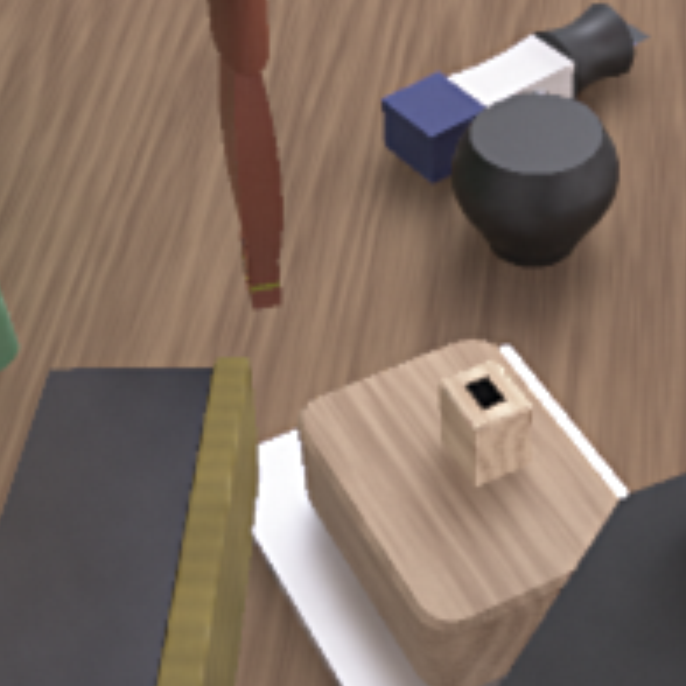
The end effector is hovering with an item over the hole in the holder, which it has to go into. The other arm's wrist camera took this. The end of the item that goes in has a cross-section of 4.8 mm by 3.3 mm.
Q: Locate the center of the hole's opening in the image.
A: [485, 392]

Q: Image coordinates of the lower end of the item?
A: [263, 293]

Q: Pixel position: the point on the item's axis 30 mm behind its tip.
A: [243, 72]

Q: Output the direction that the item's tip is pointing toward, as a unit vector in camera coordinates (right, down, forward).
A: [-0.02, 0.56, 0.83]

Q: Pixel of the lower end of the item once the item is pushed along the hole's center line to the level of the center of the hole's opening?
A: [282, 417]

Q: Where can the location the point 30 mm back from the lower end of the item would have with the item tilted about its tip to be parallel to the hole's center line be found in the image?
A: [227, 57]

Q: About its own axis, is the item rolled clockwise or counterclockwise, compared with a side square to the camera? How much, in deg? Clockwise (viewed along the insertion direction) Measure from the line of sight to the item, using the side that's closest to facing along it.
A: Unclear from this view: probably between 11° clockwise and 18° counterclockwise. I'd look again from closer, or from another side.

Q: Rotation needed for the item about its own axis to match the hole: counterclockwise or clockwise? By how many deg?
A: Hard to tell from this view: somewhere between 3° counterclockwise and 32° counterclockwise. I'd look again from closer, or from another side.

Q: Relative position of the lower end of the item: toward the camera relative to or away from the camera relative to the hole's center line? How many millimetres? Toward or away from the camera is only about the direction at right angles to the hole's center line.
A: toward, 2 mm

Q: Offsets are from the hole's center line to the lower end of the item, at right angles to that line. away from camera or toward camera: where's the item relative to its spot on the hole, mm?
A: toward camera, 2 mm

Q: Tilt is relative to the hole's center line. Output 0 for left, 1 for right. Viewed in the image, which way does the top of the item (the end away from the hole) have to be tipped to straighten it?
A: 0

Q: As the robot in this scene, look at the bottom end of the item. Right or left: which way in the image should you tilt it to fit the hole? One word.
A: right

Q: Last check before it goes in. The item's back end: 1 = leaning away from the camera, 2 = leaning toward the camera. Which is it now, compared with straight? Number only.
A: 2

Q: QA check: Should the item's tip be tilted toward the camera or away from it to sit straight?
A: The tip should be tilted 5° toward the camera.
